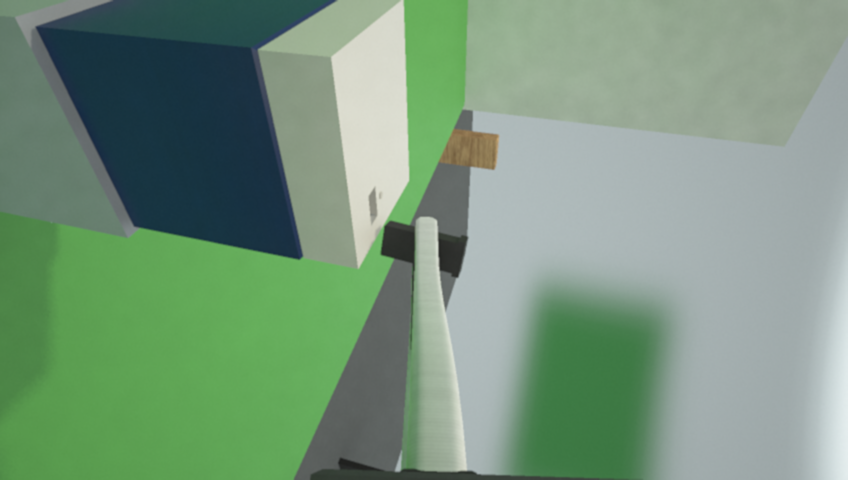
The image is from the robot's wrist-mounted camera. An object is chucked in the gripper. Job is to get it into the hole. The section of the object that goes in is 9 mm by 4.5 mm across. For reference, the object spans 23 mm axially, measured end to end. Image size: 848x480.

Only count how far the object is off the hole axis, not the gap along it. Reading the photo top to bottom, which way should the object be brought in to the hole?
Toward the top
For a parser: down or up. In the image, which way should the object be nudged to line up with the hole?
up
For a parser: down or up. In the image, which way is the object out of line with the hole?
down
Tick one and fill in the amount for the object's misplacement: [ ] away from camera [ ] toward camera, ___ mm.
Away from camera, 9 mm
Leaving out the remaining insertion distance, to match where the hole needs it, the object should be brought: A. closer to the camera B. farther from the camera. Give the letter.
A
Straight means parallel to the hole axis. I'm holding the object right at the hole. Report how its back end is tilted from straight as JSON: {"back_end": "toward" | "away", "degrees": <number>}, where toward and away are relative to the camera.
{"back_end": "away", "degrees": 3}
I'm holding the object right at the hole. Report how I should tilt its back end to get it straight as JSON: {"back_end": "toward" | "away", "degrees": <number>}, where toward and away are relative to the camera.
{"back_end": "toward", "degrees": 3}
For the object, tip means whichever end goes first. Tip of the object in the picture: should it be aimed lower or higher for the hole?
lower
